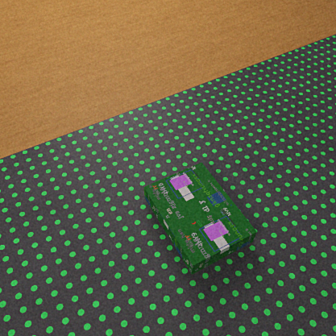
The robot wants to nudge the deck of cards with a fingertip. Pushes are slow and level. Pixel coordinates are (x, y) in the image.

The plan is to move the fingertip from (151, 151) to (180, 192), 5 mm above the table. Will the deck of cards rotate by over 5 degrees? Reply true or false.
false
